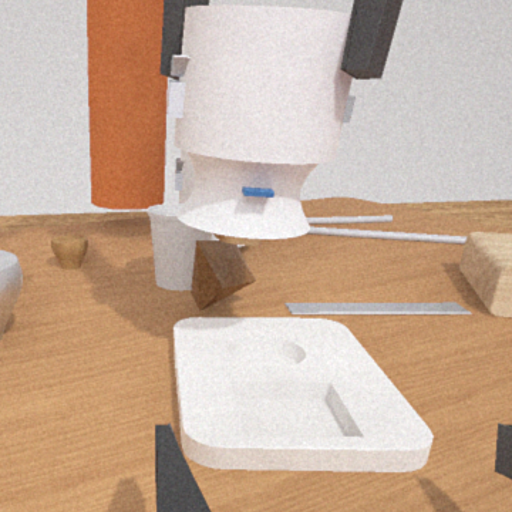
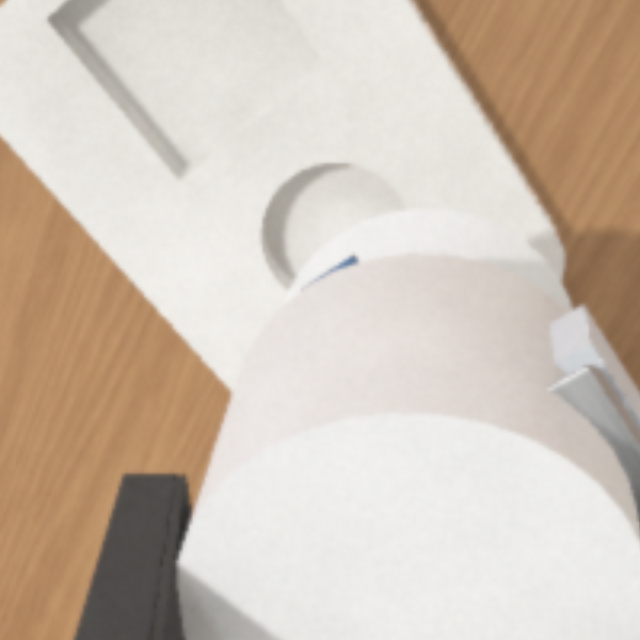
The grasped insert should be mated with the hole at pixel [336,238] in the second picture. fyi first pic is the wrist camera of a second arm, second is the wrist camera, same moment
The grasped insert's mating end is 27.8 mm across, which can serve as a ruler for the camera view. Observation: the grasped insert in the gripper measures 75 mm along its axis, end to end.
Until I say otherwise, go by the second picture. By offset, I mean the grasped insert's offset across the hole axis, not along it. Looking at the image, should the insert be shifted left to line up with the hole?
Yes
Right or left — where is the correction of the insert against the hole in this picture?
Left
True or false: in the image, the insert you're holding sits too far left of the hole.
False
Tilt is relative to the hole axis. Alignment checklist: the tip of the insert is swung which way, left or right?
right
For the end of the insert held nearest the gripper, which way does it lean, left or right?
left
